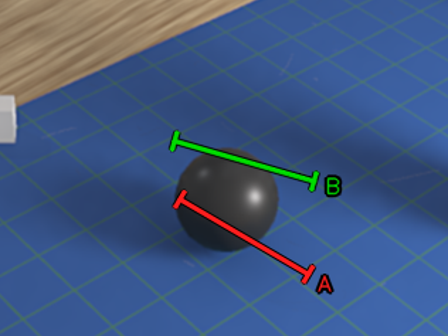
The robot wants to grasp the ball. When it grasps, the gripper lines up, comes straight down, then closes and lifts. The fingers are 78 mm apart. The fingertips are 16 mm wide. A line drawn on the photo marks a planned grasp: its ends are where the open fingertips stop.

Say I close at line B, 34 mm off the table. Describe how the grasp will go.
It slips out as the fingers close.
